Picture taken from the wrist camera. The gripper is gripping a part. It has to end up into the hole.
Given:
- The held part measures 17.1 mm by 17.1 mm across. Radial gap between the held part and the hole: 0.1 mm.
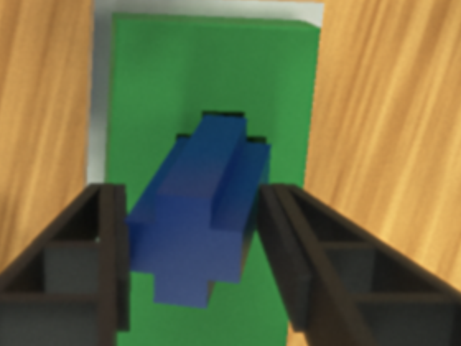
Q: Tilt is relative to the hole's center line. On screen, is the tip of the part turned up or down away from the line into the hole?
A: up
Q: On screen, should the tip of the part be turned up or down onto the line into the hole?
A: down
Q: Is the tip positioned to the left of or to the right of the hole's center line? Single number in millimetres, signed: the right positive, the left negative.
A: 0
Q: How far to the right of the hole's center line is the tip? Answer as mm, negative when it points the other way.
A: 0
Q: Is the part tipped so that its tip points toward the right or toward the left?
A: Its tip points toward the right.
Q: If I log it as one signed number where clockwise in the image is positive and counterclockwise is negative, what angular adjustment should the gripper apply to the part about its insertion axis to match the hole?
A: 2°
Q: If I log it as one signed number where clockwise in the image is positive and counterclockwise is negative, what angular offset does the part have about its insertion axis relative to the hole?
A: -2°
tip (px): (223, 161)
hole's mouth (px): (219, 155)
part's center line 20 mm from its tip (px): (207, 197)
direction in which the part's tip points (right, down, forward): [0.24, -0.33, 0.91]
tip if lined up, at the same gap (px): (223, 161)
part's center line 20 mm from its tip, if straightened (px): (244, 192)
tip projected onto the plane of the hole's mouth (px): (219, 155)
